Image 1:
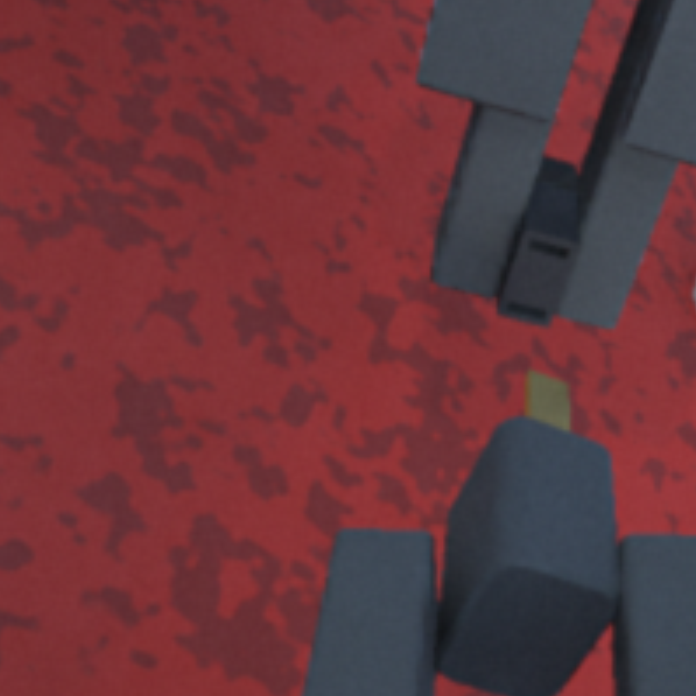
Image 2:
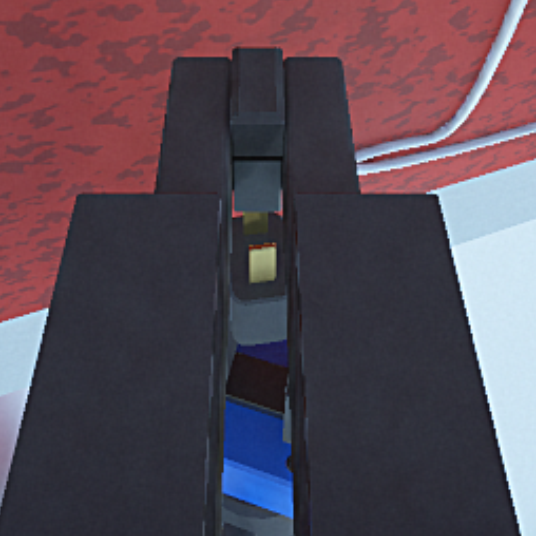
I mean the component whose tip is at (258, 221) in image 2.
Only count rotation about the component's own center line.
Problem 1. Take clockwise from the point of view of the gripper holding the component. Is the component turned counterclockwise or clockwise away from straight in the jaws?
clockwise

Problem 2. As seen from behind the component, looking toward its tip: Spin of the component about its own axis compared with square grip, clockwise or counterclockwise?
clockwise

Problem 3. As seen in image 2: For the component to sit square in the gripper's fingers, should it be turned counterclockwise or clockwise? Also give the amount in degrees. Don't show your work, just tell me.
clockwise, 24 deg

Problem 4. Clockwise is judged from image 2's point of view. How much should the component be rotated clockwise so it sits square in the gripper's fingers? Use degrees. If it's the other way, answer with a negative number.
+24
